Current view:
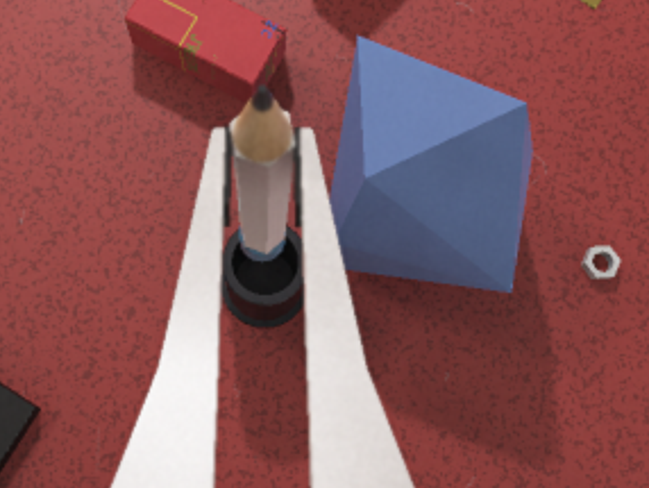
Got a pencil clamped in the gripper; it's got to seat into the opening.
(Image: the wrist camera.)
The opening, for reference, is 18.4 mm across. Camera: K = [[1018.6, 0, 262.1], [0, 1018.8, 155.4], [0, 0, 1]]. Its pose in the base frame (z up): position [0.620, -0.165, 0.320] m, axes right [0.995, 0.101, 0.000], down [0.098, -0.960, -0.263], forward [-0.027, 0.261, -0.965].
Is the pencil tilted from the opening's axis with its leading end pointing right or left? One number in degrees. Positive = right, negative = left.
0

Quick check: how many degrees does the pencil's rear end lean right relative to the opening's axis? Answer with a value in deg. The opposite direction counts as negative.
0

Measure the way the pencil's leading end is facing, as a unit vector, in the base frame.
[0.00, 0.00, -1.00]

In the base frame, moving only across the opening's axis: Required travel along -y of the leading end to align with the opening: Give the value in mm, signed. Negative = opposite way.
-1

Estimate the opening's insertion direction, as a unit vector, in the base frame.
[0.00, 0.00, -1.00]

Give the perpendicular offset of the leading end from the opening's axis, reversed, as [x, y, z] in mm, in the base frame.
[0.7, 0.8, 0.0]
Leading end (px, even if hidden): [262, 240]
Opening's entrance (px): [265, 261]
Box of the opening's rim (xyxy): [231, 228, 298, 295]
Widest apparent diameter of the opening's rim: 67 px
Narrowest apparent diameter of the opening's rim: 66 px
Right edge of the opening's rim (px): [298, 261]
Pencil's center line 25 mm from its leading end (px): [262, 218]
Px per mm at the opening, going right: 3.7
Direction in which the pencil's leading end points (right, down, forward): [0.00, 0.26, 0.96]
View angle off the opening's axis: 9°

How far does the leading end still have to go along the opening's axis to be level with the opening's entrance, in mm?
Can't tell exactly from nearly end-on: roughly 27 to 56 mm. A look from the side would settle it.
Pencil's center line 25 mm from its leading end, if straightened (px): [262, 218]
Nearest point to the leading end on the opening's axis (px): [265, 237]
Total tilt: 0°
